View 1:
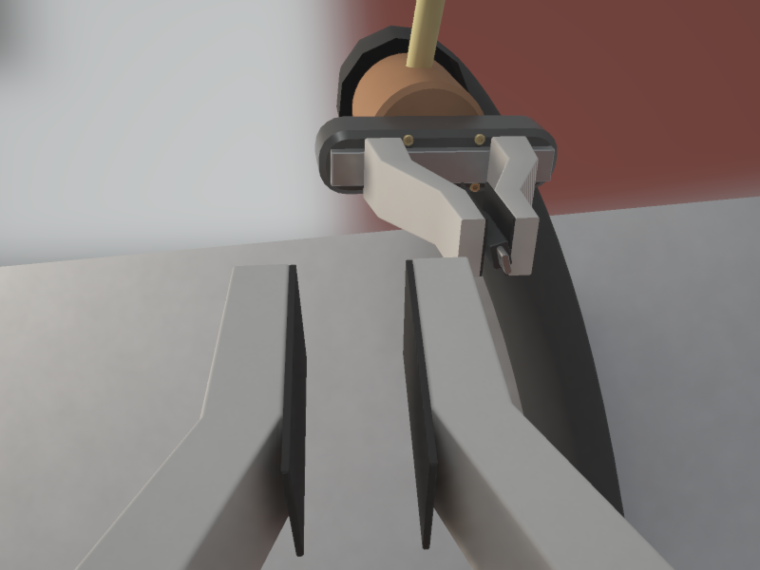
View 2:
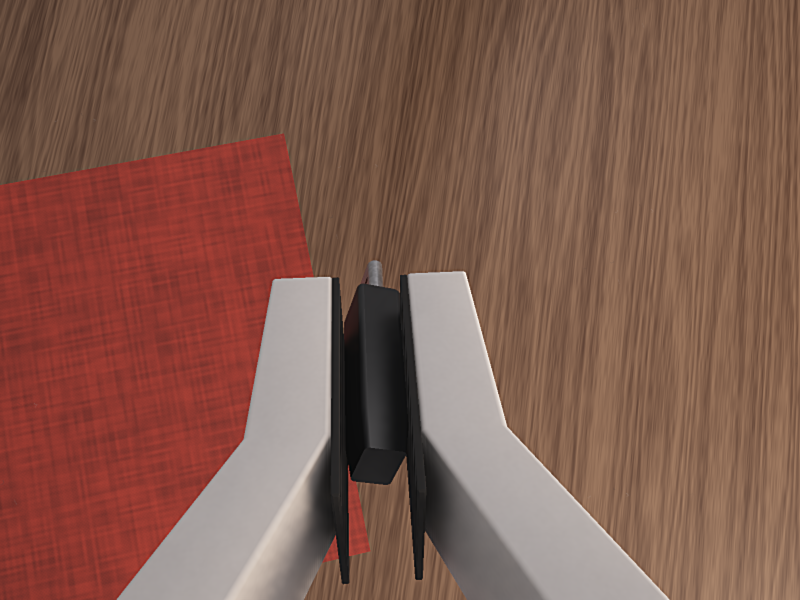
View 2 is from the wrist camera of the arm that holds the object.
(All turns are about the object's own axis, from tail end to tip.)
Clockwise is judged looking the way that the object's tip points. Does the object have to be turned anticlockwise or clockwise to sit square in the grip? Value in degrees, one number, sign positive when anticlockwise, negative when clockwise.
17.2

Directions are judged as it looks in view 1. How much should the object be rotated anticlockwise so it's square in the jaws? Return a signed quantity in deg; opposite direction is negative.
-17.2
